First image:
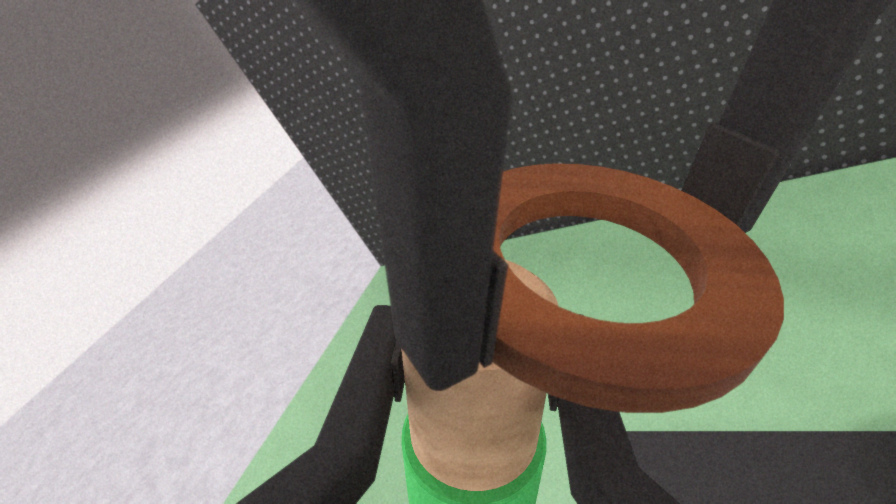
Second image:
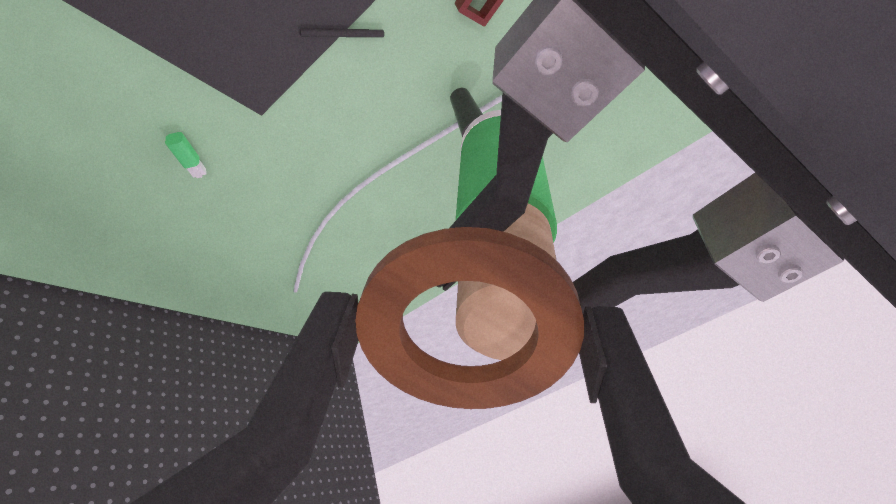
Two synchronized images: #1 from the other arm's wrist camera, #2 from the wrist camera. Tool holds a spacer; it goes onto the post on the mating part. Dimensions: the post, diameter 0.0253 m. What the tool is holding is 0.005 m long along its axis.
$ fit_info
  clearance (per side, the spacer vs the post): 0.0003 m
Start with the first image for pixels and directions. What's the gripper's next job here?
Swing the spacer's tail end 3° left and 3° away from the camera, pivoting on its leading end. Move the spacer 15.5 mm left and 1.8 mm away from the camera. Then slide it straight on.
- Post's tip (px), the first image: [478, 296]
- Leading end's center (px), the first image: [591, 272]
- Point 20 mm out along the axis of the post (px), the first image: [483, 181]
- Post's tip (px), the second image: [511, 330]
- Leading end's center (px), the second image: [468, 319]
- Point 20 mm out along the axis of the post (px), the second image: [515, 409]
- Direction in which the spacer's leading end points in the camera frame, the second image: [0.06, -0.56, 0.83]
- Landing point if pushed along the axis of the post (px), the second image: [469, 288]
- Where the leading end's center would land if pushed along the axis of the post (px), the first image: [581, 319]
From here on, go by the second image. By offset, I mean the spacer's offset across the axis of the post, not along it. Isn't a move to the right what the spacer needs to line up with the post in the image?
Yes
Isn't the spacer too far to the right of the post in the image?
No
